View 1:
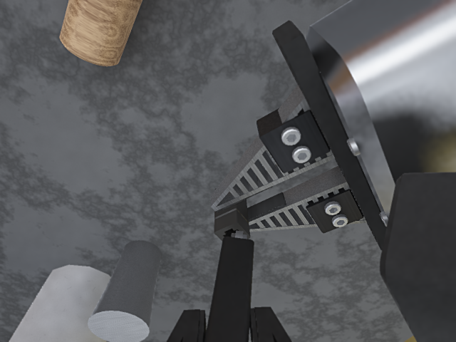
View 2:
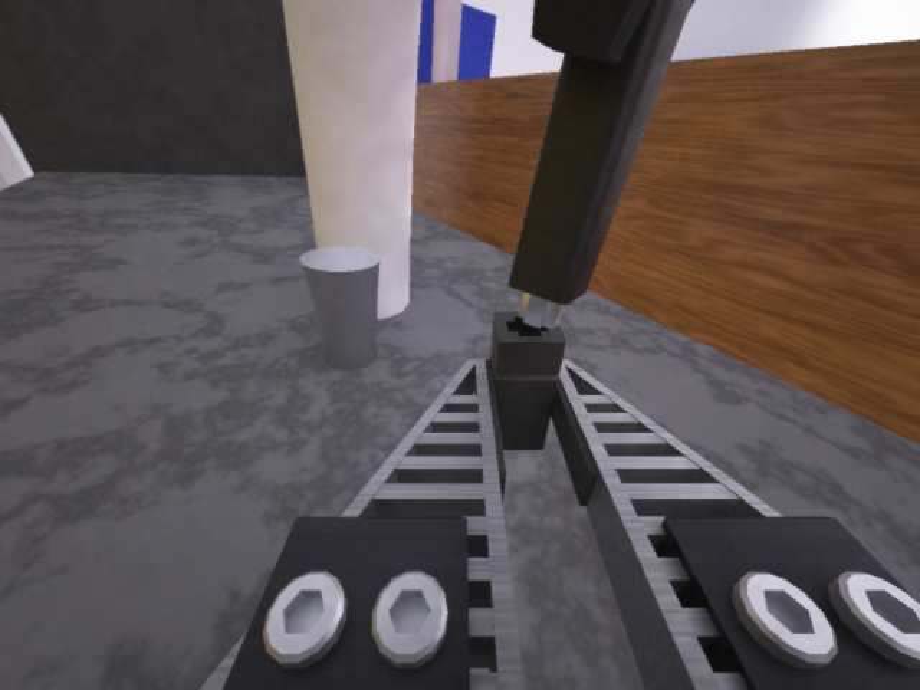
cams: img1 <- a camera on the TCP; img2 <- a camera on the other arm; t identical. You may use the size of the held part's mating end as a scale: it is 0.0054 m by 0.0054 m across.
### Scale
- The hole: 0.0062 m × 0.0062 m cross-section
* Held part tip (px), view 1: (239, 236)
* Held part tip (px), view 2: (538, 320)
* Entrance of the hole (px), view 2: (527, 325)
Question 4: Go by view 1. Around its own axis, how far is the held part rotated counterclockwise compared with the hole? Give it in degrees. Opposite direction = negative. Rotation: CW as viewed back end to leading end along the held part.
-35
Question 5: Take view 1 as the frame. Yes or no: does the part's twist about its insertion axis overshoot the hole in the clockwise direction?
Yes
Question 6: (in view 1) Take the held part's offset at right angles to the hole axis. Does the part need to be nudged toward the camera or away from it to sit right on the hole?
Away from it
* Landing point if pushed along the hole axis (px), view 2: (536, 335)
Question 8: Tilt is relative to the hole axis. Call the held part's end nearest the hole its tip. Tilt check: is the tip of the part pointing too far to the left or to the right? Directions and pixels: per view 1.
right
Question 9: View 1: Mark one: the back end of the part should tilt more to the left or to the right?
right
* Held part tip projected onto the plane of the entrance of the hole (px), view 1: (238, 230)
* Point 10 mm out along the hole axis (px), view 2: (535, 263)
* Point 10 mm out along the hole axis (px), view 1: (233, 258)
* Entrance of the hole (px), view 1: (232, 235)
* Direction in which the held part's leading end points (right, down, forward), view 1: [0.11, -0.53, 0.84]
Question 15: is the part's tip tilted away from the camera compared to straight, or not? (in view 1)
yes
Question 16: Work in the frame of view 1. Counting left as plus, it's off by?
-2.3 mm
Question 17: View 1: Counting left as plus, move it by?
2.3 mm
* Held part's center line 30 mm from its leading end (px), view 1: (229, 316)
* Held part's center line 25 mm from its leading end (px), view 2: (601, 112)
